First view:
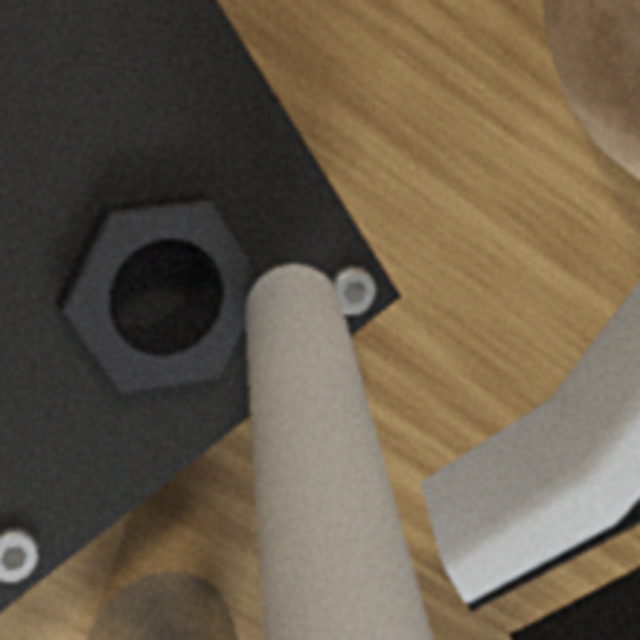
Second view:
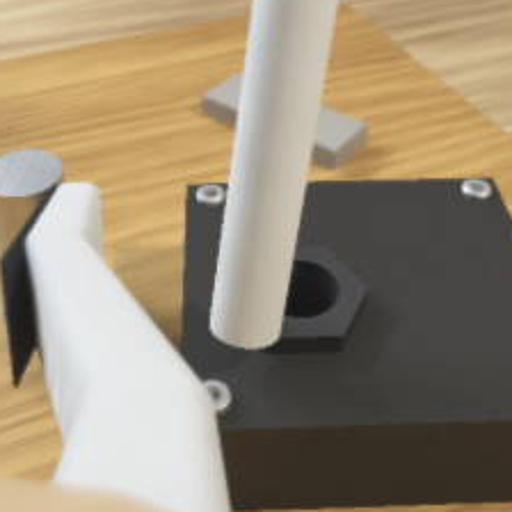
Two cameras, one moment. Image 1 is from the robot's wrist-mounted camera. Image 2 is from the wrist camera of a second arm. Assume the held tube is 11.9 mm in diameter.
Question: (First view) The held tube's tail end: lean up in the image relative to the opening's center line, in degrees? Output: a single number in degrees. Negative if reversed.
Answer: -1

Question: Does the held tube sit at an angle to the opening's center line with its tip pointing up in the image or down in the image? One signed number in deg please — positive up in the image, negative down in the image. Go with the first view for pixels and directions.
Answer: +1

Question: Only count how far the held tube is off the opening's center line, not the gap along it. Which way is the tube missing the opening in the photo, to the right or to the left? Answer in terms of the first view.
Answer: It's missing it to the right.

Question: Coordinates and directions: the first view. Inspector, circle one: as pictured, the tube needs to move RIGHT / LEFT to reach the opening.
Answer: Left

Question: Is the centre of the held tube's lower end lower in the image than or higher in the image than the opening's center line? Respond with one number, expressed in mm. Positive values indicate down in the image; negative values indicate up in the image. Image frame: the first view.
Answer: +3

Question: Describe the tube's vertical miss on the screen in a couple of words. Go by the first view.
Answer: Too far down

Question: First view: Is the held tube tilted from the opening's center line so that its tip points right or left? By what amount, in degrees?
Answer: Right, 17°

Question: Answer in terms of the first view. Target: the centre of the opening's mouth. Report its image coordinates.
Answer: (167, 297)

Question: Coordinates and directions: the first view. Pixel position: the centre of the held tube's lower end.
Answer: (293, 312)

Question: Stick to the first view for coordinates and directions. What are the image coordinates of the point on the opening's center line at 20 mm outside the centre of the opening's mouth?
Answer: (214, 342)

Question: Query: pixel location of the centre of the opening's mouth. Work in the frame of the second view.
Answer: (299, 287)

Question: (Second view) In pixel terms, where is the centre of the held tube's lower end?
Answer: (244, 327)

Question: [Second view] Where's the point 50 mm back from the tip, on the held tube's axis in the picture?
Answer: (290, 36)

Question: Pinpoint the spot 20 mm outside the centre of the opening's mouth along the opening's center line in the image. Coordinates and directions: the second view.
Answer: (305, 204)

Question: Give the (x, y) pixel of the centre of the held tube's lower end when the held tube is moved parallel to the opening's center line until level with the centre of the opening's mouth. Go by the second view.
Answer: (244, 338)

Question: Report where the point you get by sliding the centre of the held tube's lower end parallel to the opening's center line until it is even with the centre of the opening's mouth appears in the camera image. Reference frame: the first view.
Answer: (285, 306)

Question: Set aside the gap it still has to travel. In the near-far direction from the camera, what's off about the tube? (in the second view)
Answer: It's too near the camera.

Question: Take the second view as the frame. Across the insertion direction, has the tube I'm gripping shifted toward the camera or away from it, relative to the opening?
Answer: It has shifted toward the camera.
